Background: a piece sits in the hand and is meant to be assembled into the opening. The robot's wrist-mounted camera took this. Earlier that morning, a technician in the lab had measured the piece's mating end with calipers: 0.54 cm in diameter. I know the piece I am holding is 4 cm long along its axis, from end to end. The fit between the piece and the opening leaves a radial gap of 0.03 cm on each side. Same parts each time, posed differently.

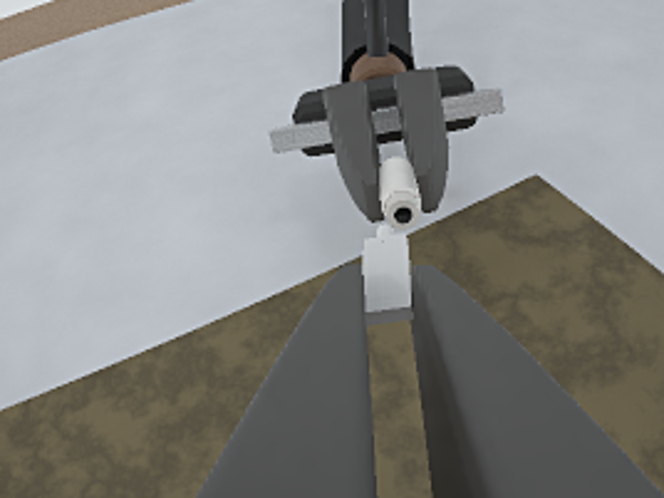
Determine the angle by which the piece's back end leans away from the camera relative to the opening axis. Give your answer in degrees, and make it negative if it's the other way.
8

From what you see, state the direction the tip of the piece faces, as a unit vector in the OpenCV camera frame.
[0.03, -0.52, 0.85]

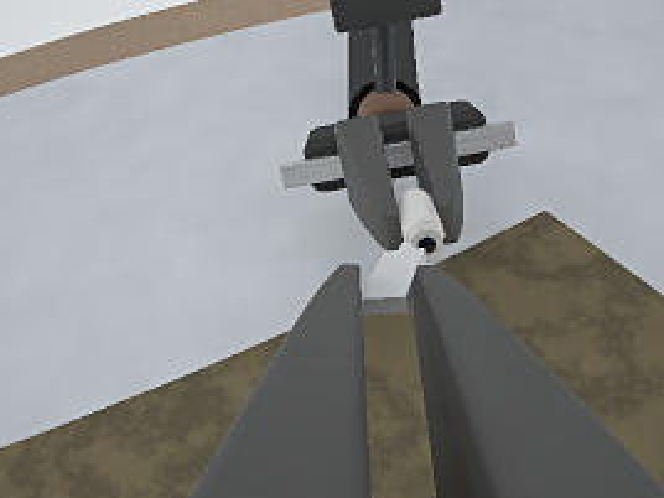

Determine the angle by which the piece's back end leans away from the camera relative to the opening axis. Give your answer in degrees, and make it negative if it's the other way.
-5

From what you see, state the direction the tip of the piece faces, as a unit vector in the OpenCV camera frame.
[0.26, -0.30, 0.92]
